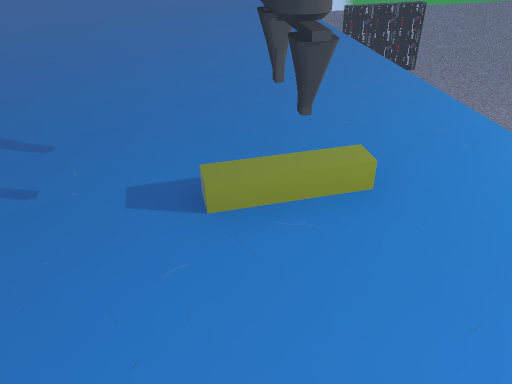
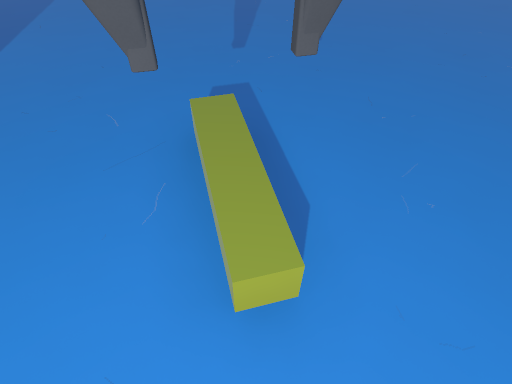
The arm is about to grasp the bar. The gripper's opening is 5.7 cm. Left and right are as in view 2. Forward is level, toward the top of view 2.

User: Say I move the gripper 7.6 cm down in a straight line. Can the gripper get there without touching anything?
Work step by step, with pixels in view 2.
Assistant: Path of the gripper's tip: [227, 59] to [234, 186]
Height above the table: 8.3 cm to 0.8 cm
Nothing is in the way.
Answer: Yes
